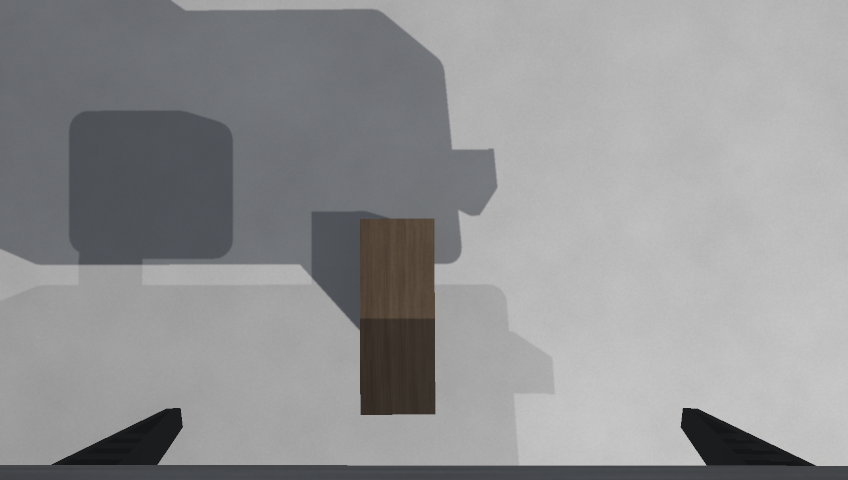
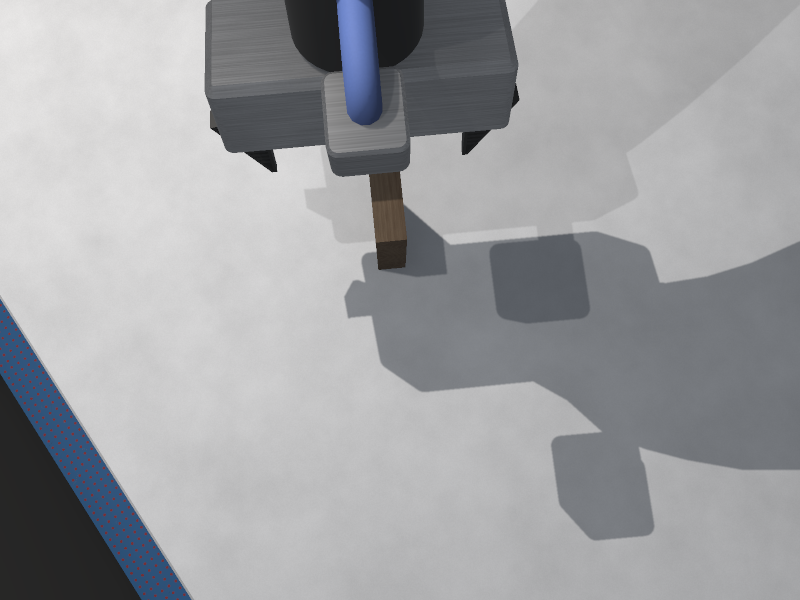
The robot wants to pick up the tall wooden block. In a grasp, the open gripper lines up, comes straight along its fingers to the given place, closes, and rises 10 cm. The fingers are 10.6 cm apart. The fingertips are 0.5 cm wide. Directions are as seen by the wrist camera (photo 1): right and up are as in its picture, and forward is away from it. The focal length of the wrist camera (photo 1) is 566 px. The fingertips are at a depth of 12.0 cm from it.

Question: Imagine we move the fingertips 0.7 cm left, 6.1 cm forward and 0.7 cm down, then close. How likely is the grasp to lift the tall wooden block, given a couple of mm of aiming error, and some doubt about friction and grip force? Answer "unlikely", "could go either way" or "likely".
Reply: could go either way

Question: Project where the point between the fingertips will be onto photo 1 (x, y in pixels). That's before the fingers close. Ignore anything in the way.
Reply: (407, 380)

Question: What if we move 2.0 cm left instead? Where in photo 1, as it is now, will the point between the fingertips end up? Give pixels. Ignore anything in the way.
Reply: (334, 417)
